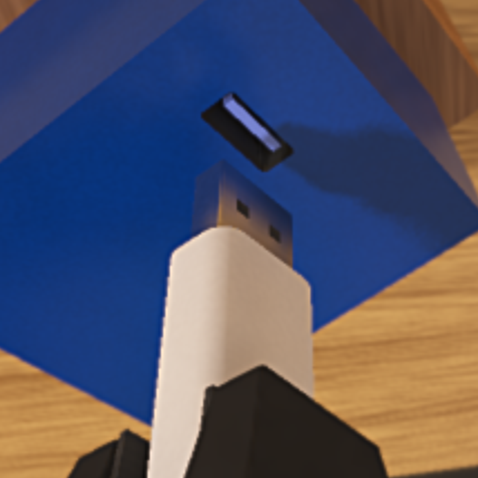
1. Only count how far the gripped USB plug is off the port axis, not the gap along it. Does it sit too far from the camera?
Yes.
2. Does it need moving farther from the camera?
No.
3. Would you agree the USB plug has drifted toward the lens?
No
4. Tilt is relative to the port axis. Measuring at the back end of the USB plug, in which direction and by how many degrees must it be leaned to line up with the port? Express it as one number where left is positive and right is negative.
-9°
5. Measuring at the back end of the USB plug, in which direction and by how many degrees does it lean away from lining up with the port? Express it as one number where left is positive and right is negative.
+9°
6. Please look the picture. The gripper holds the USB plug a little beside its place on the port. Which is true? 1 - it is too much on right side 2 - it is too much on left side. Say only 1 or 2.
2
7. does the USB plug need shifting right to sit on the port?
yes
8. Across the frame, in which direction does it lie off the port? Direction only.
left
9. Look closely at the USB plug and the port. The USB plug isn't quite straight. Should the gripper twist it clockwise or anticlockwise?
clockwise
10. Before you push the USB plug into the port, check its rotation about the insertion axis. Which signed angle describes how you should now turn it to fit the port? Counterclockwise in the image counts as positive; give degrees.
-4°
